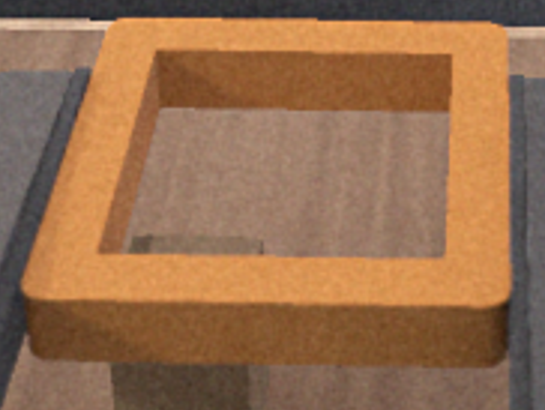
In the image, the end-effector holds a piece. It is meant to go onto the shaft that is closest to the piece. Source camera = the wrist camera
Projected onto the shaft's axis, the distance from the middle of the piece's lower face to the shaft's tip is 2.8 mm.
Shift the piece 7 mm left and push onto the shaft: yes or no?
Yes. It's already straight, so go ahead.
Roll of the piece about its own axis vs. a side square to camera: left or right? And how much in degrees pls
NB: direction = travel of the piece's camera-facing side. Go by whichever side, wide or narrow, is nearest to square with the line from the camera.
left, 7°
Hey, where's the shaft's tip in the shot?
(185, 261)
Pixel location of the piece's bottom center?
(291, 207)
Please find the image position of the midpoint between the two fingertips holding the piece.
(300, 96)
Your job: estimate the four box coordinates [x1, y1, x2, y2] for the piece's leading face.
[24, 74, 508, 372]
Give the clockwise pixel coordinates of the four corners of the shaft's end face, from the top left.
(153, 234), (230, 235), (219, 290), (139, 288)
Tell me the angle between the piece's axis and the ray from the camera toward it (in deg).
50°
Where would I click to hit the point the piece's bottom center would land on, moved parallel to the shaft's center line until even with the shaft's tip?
(292, 242)
